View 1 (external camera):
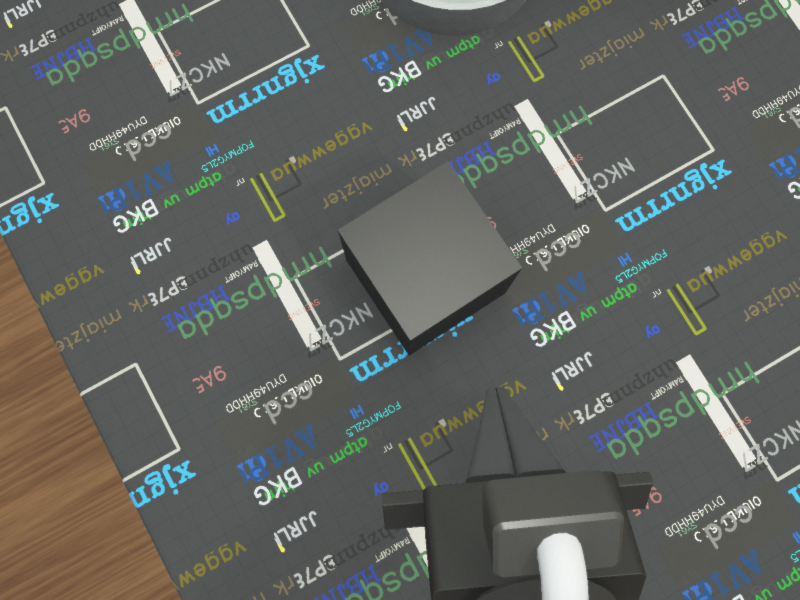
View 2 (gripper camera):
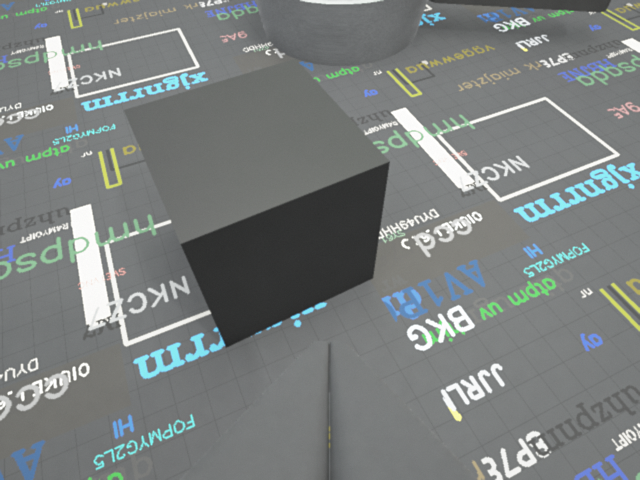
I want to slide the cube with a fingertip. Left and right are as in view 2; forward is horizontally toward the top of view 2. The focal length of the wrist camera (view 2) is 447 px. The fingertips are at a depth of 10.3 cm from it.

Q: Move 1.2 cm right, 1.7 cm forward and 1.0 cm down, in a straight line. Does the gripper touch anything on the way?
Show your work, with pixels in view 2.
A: Path of the gripper's tip: (329, 359) to (372, 313)
Height above the table: 5.4 cm to 4.5 cm
Nothing is in the way.
Answer: No.
